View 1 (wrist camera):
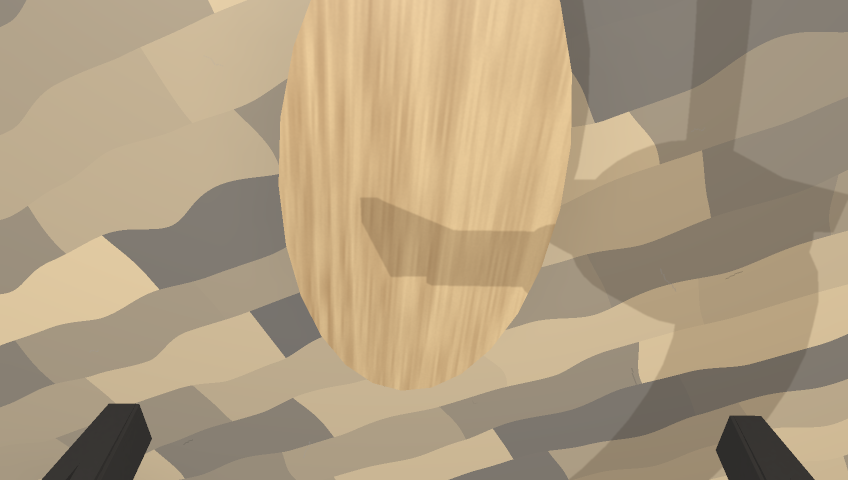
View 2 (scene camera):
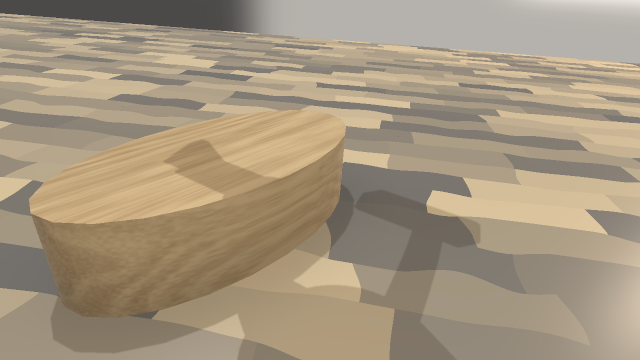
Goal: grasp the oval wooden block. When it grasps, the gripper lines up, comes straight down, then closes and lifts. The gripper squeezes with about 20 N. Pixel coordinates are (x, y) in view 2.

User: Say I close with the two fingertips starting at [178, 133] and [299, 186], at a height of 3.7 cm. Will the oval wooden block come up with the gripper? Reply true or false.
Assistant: true
